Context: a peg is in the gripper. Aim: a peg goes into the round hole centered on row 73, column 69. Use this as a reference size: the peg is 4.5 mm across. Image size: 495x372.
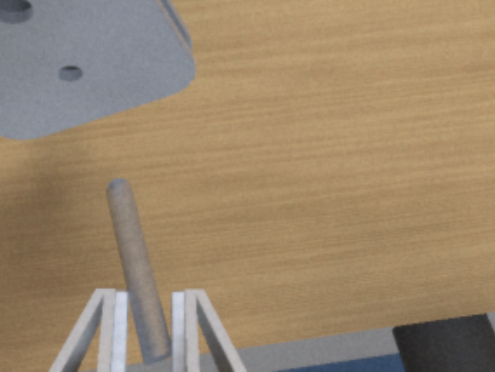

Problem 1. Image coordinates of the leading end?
[116, 179]
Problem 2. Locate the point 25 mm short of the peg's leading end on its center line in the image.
[155, 343]
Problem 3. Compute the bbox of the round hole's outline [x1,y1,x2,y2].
[56, 65, 83, 81]
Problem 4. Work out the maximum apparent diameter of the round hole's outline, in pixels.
26 px
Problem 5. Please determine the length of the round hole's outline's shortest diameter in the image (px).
16 px
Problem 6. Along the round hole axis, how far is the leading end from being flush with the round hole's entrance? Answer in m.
0.0234 m
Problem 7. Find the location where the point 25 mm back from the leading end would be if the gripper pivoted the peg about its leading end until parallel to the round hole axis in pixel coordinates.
[124, 347]
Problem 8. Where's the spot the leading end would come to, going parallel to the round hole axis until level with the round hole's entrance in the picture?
[111, 69]
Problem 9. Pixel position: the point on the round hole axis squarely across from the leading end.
[68, 185]
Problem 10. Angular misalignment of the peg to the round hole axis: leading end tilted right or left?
left
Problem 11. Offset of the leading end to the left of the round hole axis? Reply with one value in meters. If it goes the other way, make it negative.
-0.0083
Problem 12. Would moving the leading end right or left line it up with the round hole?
left
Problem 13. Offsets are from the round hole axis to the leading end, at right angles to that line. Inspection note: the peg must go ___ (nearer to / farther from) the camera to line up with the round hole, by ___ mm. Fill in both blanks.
Farther from, 0.9 mm
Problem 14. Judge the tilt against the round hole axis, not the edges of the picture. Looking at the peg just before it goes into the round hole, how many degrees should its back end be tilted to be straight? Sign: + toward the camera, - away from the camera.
+3.4°
